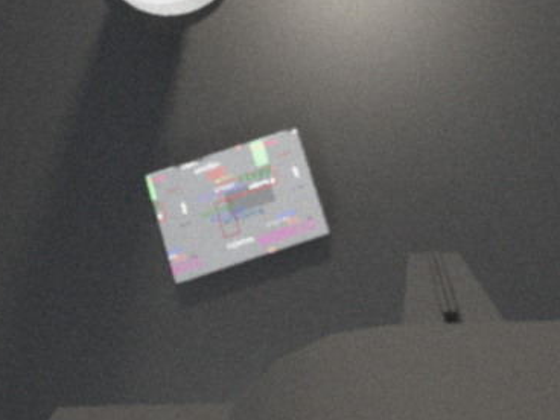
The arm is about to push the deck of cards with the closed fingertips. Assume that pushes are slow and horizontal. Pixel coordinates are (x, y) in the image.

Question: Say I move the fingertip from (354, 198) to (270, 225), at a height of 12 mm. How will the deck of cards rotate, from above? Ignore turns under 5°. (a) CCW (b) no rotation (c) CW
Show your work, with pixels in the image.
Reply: In the image, it goes mostly left.
The center of mass is at (240, 204).
The push's line passes below the center of mass.
Pushing left, below the center of mass, turns it clockwise.
Answer: c
